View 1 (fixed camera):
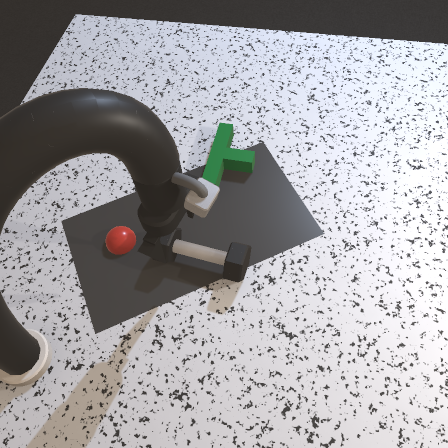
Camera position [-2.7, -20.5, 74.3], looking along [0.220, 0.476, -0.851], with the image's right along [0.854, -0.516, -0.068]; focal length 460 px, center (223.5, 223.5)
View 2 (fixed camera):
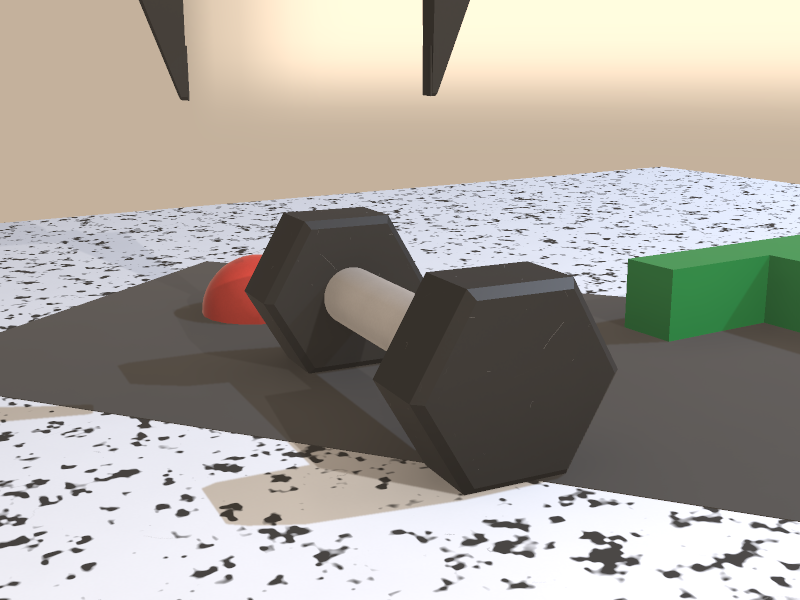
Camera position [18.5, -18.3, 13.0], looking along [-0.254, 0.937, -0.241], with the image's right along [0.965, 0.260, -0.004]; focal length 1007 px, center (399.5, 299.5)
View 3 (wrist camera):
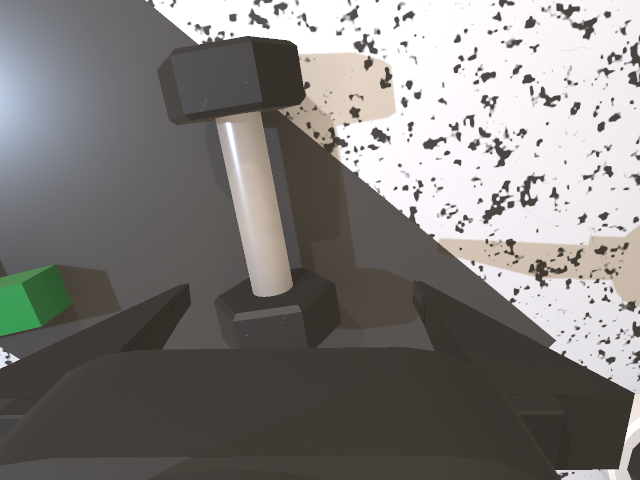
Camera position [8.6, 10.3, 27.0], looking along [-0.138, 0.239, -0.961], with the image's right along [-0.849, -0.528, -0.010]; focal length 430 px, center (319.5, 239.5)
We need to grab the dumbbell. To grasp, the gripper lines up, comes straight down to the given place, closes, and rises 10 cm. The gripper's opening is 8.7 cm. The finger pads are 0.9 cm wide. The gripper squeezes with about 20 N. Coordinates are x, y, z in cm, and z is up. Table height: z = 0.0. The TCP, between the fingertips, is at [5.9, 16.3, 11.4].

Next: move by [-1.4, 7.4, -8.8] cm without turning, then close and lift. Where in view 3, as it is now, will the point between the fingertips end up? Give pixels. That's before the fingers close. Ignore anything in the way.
[266, 340]

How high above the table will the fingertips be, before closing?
2.6 cm

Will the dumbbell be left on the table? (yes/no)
yes

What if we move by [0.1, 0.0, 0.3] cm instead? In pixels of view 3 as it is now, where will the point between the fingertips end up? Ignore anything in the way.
[297, 293]

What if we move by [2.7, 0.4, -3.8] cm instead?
[252, 238]
